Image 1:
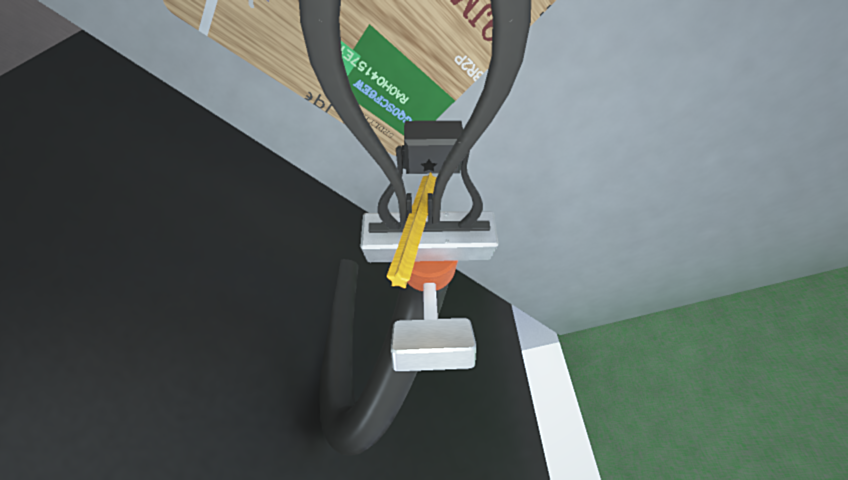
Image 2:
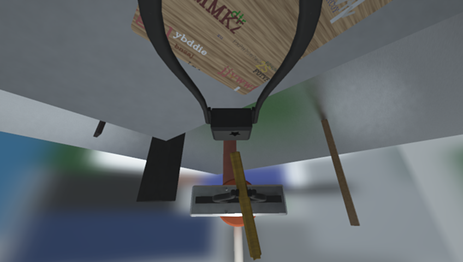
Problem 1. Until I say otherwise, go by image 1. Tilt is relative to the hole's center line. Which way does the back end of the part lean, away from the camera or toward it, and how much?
Toward the camera, 14 degrees.

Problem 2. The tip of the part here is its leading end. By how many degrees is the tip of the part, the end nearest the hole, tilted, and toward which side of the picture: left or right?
11° to the right

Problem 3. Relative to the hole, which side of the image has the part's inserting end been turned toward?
Right

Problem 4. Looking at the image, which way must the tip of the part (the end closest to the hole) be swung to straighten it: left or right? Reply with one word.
left

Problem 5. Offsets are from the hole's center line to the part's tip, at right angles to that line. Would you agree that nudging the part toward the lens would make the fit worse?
Yes
